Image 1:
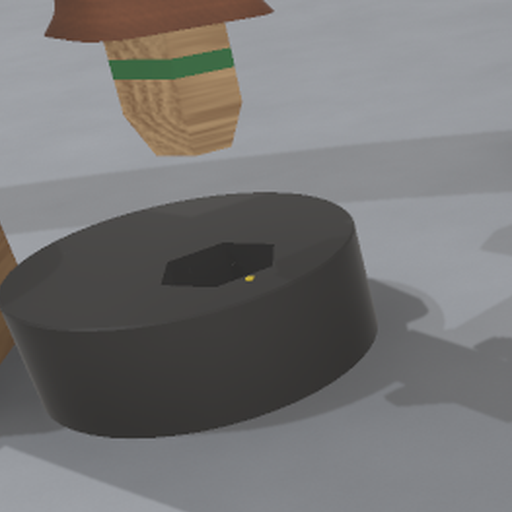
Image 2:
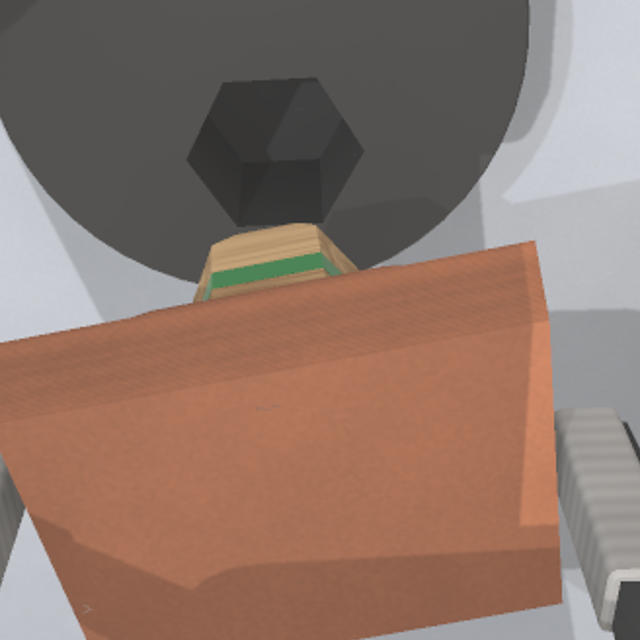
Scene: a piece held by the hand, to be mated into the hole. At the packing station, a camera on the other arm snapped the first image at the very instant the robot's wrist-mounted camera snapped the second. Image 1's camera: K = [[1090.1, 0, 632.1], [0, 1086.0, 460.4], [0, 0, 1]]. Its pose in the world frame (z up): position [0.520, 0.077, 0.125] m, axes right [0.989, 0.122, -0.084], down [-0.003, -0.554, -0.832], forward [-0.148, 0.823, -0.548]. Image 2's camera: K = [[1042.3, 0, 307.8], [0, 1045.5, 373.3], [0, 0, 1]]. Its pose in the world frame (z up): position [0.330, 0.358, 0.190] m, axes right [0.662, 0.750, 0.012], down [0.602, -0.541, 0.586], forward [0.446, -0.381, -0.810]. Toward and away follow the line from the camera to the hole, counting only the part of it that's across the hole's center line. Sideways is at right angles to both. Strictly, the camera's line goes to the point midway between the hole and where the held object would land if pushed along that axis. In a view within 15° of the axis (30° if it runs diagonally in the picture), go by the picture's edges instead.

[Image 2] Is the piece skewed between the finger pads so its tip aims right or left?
Left
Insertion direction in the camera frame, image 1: [0.08, 0.83, 0.55]
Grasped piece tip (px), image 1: (193, 146)
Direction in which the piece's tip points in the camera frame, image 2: [-0.08, -0.58, 0.81]
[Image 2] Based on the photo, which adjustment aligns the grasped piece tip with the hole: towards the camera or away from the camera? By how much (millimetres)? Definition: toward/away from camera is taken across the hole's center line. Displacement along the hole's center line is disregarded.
5.6 mm towards
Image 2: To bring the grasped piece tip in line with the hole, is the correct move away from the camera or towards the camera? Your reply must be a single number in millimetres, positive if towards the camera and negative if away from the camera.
5.6
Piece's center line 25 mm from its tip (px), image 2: (287, 375)
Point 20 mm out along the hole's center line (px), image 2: (273, 211)
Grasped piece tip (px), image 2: (277, 275)
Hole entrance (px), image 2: (275, 155)
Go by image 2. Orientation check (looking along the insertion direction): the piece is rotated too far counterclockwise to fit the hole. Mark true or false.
True
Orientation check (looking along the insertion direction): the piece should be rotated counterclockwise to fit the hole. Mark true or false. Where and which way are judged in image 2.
False
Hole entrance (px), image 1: (219, 264)
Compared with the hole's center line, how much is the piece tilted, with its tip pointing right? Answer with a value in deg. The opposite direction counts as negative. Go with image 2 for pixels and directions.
-4
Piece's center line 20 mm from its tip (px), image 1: (170, 53)
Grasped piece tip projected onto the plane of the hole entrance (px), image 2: (279, 186)
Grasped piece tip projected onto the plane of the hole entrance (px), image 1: (231, 268)
